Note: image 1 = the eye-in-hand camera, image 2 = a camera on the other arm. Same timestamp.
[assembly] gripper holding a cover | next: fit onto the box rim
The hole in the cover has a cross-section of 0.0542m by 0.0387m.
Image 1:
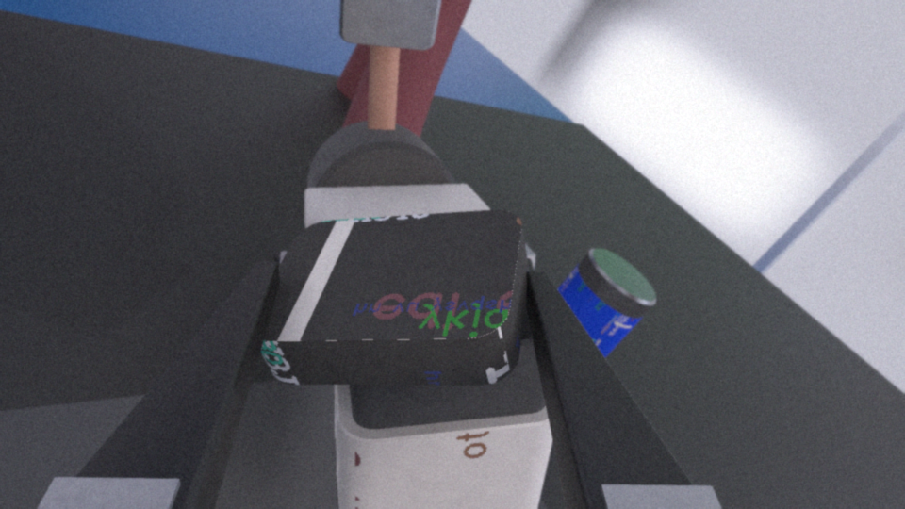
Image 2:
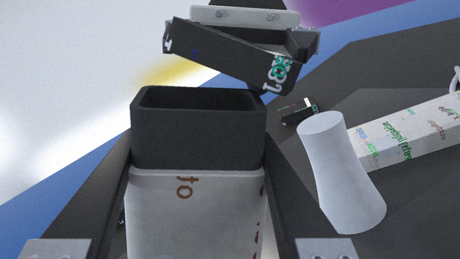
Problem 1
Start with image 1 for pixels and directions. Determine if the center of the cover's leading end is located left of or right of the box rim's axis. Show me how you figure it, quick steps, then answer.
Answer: Leading end at (404, 315), box rim at (448, 303)
Gap along the axis ≈ 9.2 mm
Pushed straight on, it lands at (403, 345)
Its miss has a component of 42.7 px left
Scale that way ≈ 3.95 px/mm
Offset = 42.7 / 3.95 = 10.8 mm
Answer: left

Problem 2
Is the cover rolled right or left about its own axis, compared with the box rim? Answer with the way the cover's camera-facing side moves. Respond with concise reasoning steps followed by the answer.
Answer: Across its leading end, its midline runs from (294, 318) to (524, 313)
Matched to the box rim, that would run from (286, 350) to (520, 281)
So it's rolled about 22° left
Answer: left

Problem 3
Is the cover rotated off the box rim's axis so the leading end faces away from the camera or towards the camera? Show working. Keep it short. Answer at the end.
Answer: Leading end at (404, 315)
10 mm back along its center line: (393, 284)
If it were straight, that would be at (405, 281)
The difference has a component of 2.5 px towards the camera
At about 2.61 px/mm, that's 2.5 / 2.61 = 1.0 mm
Its back end leans asin(1.0 / 10) = 6° that way, so its leading end points away from the camera
Answer: away

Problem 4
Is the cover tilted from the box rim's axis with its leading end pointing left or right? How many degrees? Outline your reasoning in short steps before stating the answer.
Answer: Leading end at (404, 315)
10 mm back along its center line: (393, 284)
If it were straight, that would be at (405, 281)
The difference has a component of 11.9 px left
At about 4.45 px/mm, that's 11.9 / 4.45 = 2.7 mm
Its back end leans asin(2.7 / 10) = 16° that way, so its leading end points right
Answer: right, 16°

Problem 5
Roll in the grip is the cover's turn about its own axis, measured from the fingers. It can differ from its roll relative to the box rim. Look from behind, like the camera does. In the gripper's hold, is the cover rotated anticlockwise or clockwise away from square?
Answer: It's rotated clockwise by 12 degrees.

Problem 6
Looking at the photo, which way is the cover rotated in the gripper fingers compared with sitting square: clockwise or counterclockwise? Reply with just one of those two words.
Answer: clockwise

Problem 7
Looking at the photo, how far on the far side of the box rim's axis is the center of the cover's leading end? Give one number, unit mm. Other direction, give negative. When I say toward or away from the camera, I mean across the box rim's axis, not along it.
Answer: -18.0
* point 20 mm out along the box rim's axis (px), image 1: (454, 239)
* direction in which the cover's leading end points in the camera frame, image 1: [0.20, 0.77, 0.61]
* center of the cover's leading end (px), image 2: (231, 70)
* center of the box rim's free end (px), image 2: (200, 97)
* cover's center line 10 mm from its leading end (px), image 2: (239, 49)
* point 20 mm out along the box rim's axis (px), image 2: (201, 49)
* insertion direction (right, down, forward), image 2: [-0.06, 0.94, 0.35]
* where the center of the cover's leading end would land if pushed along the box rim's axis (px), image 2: (230, 89)

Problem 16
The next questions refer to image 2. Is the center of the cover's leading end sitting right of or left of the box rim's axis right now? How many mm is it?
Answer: right, 13.5 mm

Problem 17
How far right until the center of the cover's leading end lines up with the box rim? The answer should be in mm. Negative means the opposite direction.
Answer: -13.5
